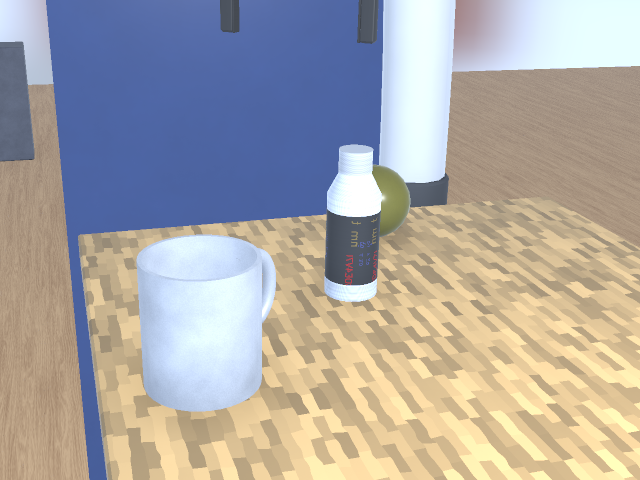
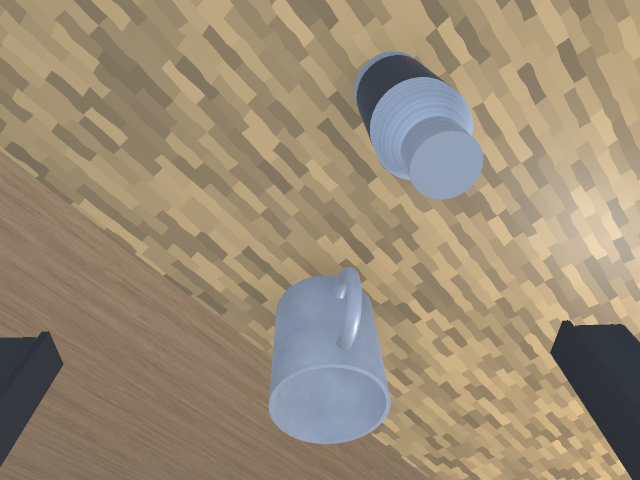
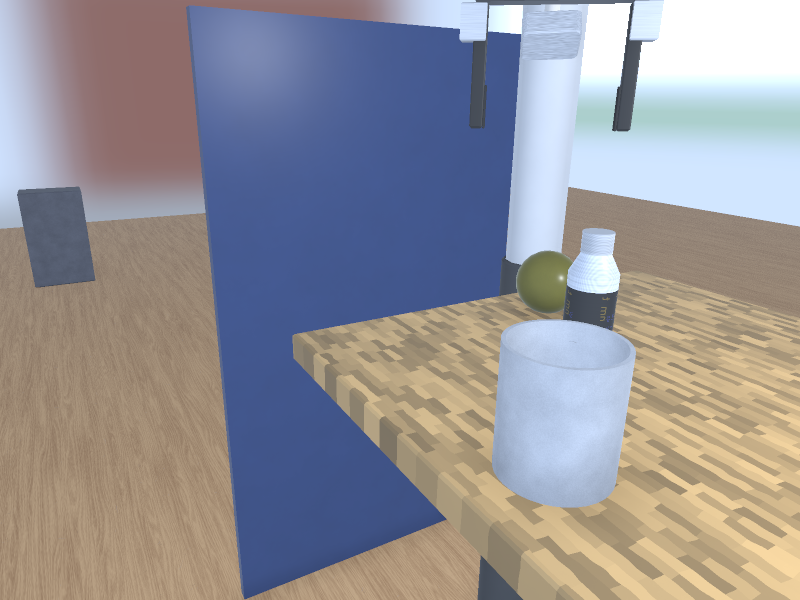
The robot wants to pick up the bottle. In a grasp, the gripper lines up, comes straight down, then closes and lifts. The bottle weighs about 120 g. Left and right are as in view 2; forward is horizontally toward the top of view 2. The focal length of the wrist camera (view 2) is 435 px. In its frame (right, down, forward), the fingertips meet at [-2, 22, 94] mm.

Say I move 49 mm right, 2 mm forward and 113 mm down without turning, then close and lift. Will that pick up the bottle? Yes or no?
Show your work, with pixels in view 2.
Open fingertips: [295, 150] and [539, 147]
Their height above the table: 101 mm
Way in: clear.
The fingers overlap it by 26 mm from their tips.
Width at the pads: 33 mm
Once gripped, the pads press on it about 25° from head-on.
Weight: about 120 g
Center of mass: [408, 114], 2 mm horizontally from the middle of where it's gripped
The pads can hold that.
Answer: Yes

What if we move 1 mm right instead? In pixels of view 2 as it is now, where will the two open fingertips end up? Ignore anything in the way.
[63, 347] and [560, 335]

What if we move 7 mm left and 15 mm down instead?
[56, 302] and [496, 294]
